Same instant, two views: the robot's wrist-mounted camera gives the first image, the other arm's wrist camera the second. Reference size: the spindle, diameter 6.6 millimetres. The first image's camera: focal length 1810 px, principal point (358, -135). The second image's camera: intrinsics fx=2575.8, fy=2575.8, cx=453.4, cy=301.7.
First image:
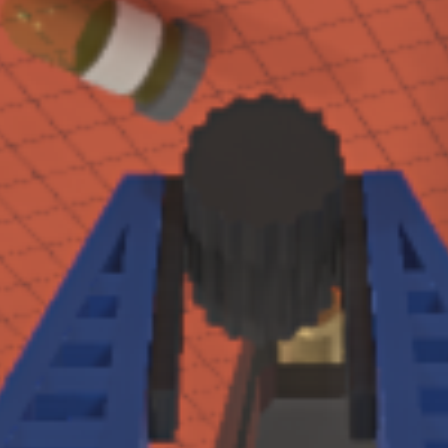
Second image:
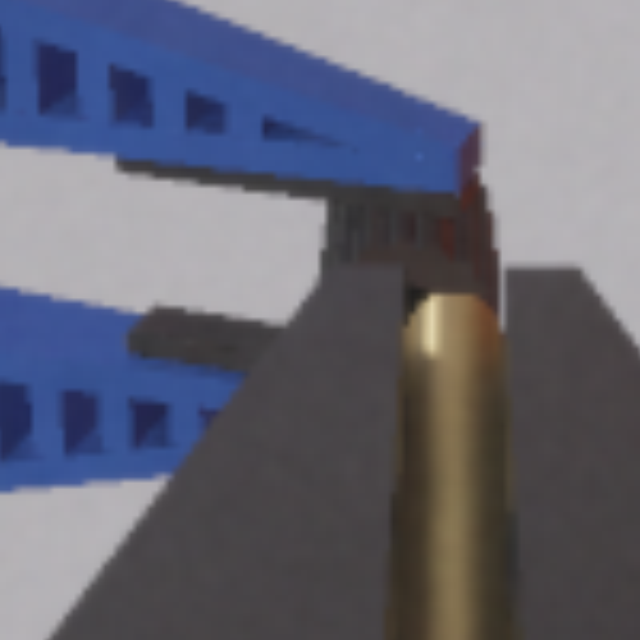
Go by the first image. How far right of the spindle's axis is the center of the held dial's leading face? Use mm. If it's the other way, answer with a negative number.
-5
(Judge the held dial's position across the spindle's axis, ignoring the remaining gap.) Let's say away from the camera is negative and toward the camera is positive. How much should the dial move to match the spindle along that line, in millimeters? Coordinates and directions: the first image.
-4 mm
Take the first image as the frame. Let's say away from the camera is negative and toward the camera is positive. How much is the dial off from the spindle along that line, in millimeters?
+4 mm
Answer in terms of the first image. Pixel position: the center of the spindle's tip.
(314, 304)
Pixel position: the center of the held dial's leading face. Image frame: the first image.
(263, 278)
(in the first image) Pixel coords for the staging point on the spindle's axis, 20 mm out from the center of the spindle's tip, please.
(318, 191)
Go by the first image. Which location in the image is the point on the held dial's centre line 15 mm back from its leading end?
(263, 188)
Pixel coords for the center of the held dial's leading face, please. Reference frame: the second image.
(406, 326)
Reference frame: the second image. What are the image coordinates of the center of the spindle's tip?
(454, 330)
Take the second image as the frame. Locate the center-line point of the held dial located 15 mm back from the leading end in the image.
(409, 245)
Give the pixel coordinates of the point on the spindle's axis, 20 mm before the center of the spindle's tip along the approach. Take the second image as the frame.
(454, 217)
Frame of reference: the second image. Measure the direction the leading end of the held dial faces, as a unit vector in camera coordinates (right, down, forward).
[0.00, 0.43, -0.90]
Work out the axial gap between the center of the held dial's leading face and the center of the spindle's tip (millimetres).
11 mm
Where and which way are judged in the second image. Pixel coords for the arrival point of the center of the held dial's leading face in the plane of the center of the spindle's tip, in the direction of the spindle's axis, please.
(403, 394)
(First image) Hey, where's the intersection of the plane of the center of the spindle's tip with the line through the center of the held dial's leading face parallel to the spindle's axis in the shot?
(263, 337)
